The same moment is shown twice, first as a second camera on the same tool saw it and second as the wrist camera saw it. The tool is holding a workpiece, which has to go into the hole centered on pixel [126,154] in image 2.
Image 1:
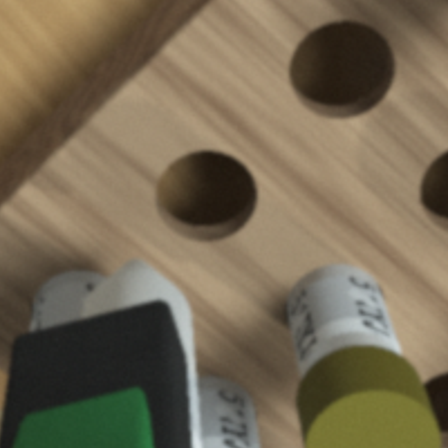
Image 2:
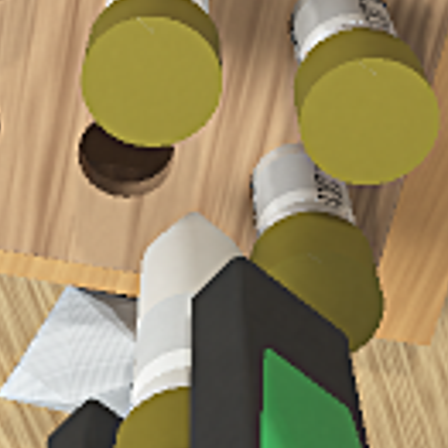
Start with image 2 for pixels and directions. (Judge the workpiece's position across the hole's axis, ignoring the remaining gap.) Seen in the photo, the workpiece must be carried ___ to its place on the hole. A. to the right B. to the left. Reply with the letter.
B
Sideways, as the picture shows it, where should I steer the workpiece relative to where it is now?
Further left
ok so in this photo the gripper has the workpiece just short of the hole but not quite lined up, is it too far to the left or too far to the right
too far to the right
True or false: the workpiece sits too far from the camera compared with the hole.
True
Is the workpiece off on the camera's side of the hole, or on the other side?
the other side
